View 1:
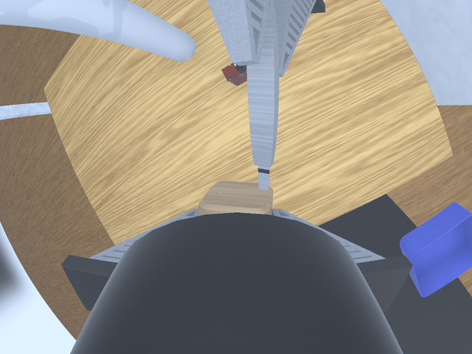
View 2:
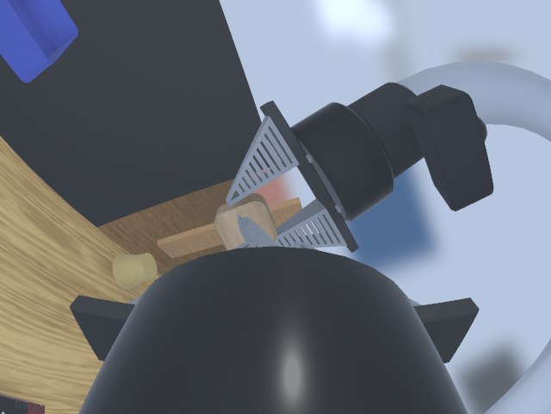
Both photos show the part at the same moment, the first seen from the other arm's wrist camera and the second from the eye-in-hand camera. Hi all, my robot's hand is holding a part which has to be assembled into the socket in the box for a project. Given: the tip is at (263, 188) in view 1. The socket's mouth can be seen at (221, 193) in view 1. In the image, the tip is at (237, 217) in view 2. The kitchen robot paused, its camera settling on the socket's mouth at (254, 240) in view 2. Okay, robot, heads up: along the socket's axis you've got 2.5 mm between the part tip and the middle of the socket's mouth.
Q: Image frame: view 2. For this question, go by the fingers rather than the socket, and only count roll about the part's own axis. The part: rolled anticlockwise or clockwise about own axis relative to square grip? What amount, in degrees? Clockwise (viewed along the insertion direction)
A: Hard to tell from this view: somewhere between 2.0° anticlockwise and 33.0° anticlockwise. A closer look or another angle would help.

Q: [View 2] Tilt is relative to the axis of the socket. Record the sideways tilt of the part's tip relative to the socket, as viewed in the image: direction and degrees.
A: Left, 15.4°

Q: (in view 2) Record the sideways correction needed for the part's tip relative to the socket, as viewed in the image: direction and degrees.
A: Right, 15.4°

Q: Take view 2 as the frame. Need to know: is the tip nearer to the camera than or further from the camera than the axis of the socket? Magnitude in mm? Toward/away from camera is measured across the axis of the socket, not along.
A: nearer, 14.9 mm

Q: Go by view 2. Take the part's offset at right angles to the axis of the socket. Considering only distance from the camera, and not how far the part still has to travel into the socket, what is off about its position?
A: It is too close to the camera

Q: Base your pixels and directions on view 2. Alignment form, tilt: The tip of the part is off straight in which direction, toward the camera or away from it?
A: The tip is off straight by 6.8° away from the camera.

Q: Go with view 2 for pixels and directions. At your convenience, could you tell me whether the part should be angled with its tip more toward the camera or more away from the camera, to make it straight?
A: Toward

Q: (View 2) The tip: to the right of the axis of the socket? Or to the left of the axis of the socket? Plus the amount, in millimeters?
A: left, 9.7 mm

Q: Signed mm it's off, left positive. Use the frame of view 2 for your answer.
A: 9.7 mm

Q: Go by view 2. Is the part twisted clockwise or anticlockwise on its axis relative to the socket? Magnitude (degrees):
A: Can't tell exactly from this view: somewhere between 31.0° clockwise and 0.0°. I'd look again from closer, or from another side.

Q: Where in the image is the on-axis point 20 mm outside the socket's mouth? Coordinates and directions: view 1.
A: (221, 146)

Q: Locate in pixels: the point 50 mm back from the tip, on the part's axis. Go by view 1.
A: (263, 64)

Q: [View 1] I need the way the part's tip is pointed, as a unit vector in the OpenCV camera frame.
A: [0.06, 0.83, 0.56]

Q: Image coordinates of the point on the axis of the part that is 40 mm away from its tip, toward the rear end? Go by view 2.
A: (259, 244)

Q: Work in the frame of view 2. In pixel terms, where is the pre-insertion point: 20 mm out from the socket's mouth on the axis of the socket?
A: (254, 258)

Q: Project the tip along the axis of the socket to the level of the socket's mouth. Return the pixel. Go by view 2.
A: (237, 215)

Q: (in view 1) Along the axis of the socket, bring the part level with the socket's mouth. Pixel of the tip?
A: (263, 194)

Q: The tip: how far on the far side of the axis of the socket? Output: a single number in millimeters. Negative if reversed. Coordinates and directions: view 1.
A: -0.5
